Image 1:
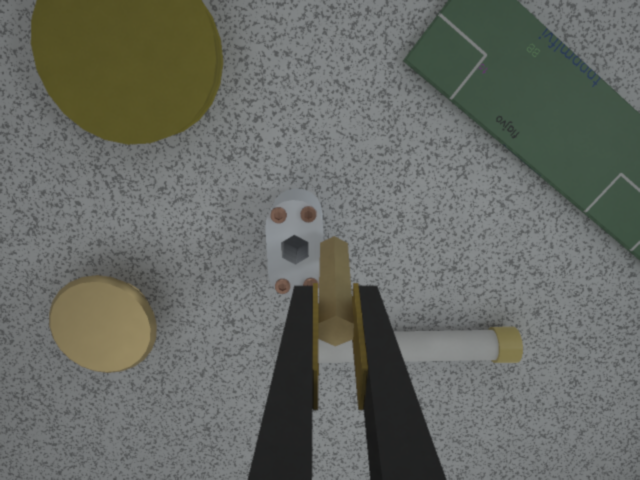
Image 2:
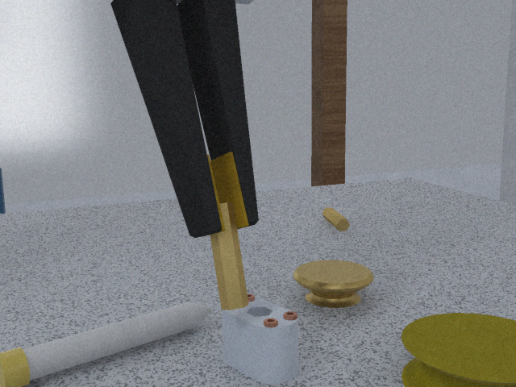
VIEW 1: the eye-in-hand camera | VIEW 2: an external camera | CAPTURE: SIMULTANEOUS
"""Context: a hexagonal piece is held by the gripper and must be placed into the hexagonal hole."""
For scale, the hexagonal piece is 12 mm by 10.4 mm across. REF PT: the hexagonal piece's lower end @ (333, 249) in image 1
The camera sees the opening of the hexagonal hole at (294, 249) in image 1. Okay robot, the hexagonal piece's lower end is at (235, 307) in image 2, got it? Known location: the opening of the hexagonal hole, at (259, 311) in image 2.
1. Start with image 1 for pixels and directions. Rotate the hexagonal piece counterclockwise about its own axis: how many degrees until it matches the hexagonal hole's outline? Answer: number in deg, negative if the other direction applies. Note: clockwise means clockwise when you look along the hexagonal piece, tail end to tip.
+2

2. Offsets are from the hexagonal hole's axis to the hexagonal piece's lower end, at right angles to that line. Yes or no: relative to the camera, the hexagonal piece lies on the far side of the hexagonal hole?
No

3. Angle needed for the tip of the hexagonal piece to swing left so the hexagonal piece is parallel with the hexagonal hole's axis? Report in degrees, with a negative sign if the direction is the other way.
+1

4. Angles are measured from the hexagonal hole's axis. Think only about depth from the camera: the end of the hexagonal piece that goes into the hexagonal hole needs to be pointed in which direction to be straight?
Away from the camera

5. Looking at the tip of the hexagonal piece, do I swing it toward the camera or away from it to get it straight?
Away
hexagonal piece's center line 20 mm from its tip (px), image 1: (334, 281)
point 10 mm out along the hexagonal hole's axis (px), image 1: (293, 257)
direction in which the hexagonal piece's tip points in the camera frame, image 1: [0.02, -0.52, 0.85]
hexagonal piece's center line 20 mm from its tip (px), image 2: (228, 261)
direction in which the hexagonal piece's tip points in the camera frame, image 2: [0.15, 0.99, -0.03]
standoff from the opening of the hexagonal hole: 7 mm
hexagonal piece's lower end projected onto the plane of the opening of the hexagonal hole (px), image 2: (235, 321)
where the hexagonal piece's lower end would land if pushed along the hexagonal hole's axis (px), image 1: (333, 244)
